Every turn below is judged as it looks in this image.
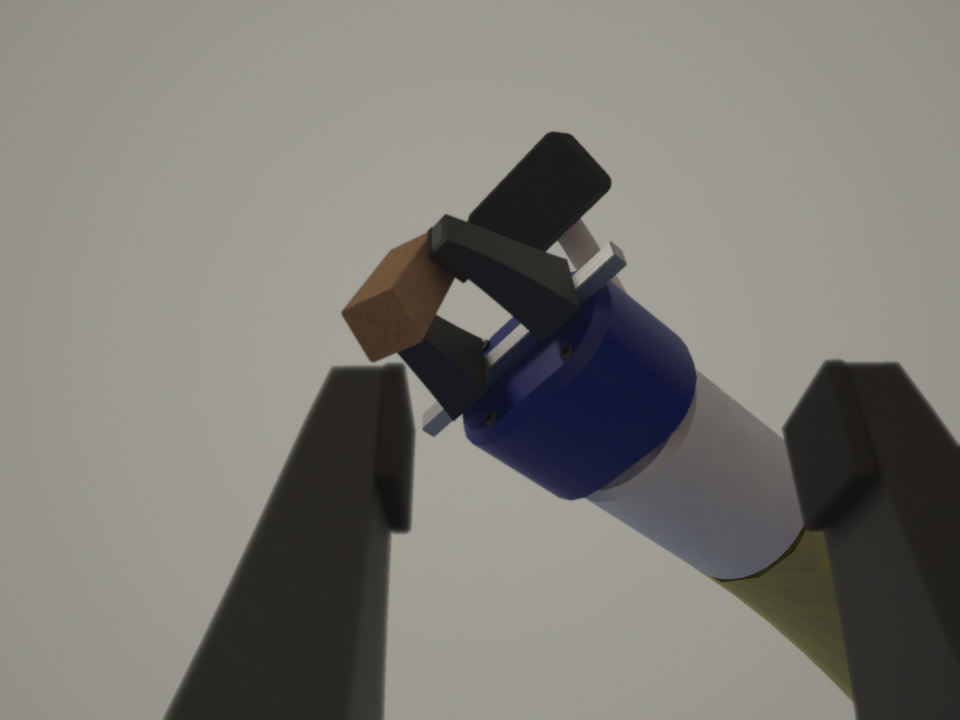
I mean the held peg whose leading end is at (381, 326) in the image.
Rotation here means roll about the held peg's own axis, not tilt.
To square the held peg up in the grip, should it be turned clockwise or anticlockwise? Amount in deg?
anticlockwise, 20°
